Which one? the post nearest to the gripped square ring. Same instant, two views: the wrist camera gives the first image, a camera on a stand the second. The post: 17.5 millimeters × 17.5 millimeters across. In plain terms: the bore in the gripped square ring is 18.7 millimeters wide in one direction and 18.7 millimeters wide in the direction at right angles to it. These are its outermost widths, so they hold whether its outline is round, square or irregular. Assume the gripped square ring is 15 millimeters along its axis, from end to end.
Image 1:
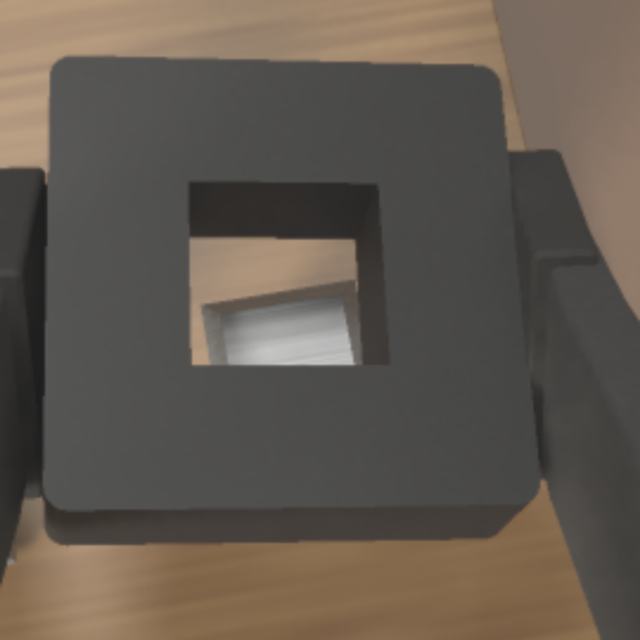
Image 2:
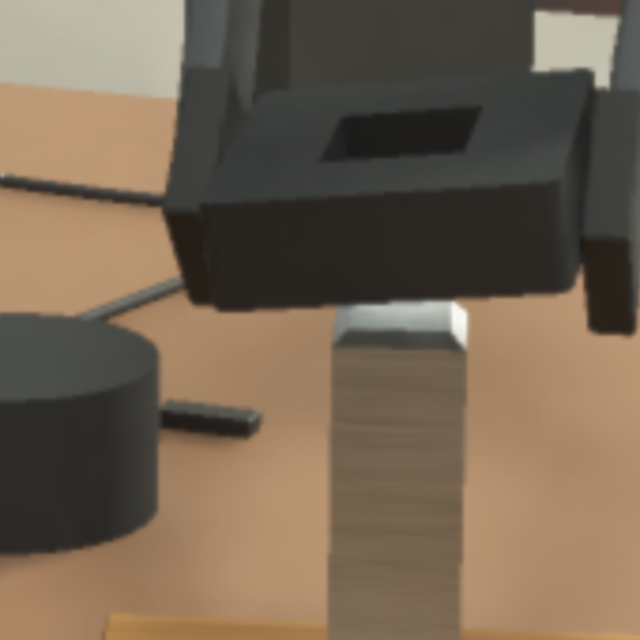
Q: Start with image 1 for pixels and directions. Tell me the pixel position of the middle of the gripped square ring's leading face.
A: (270, 322)
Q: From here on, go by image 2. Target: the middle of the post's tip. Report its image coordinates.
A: (400, 315)
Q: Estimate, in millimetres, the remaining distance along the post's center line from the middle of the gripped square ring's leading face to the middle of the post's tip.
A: 11 mm
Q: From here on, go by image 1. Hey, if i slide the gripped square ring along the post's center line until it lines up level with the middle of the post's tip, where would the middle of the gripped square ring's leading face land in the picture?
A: (271, 346)
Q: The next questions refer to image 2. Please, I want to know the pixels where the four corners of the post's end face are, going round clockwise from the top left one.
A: (350, 298), (452, 301), (451, 331), (347, 328)
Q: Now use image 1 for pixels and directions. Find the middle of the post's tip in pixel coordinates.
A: (291, 363)
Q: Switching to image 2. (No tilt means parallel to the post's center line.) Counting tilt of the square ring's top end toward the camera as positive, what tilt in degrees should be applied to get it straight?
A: -4°
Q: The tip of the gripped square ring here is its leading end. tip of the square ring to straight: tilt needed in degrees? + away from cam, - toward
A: -4°
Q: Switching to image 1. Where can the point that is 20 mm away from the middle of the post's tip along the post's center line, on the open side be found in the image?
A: (290, 318)
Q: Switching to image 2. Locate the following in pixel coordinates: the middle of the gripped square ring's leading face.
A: (415, 240)
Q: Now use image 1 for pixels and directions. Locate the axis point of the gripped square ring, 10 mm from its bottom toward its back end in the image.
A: (281, 288)
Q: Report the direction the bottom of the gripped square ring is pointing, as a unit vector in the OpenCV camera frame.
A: [-0.13, 0.40, 0.91]
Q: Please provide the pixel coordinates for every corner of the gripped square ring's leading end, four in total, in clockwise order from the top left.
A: (49, 119), (468, 127), (505, 539), (43, 546)
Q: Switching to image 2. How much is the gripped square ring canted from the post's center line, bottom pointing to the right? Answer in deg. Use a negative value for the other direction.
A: 8
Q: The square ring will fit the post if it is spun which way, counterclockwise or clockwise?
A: counterclockwise
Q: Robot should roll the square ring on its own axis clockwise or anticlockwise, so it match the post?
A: anticlockwise
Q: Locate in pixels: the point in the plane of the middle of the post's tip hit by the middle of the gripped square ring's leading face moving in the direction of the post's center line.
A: (413, 320)
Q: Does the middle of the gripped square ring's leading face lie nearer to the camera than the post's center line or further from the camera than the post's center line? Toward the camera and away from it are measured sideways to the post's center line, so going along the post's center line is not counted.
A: Nearer
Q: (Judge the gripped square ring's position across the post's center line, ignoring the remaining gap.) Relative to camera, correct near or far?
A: Far
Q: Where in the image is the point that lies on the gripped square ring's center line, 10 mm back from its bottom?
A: (405, 168)
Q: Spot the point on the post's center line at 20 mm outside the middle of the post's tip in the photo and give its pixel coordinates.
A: (403, 168)
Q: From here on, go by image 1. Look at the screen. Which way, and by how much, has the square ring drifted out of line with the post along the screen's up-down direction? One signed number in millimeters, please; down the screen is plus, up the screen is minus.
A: -2 mm
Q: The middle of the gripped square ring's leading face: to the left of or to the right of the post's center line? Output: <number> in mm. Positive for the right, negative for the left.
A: -2
